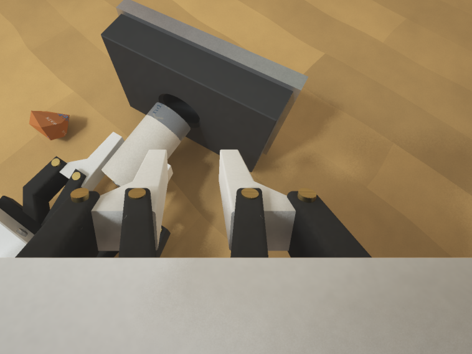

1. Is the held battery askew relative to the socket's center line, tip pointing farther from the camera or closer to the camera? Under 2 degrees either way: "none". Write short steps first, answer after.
If it were straight, the held battery would be seen about 68° from end-on
It's seen about 78° from end-on
Its back end leans 78 - 68 = 10° farther from the camera, so its tip points closer to the camera
=> Closer

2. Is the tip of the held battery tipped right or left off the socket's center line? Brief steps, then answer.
Tip at [173, 116]
50 mm back along its center line: [119, 183]
If it were straight, that would be at [122, 185]
The difference has a component of 3.5 px left
At about 1.82 px/mm, that's 3.5 / 1.82 = 1.9 mm
Its back end leans asin(1.9 / 50) = 2° that way, so its tip points right
=> Right
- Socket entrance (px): [179, 111]
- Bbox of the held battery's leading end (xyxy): [156, 101, 190, 129]
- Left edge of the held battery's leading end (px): [156, 102]
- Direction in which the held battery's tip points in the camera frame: [0.60, -0.78, 0.20]
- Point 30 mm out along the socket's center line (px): [150, 150]
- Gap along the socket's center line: 4.6 mm
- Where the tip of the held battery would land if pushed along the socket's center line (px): [177, 110]
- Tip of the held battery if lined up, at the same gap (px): [175, 117]
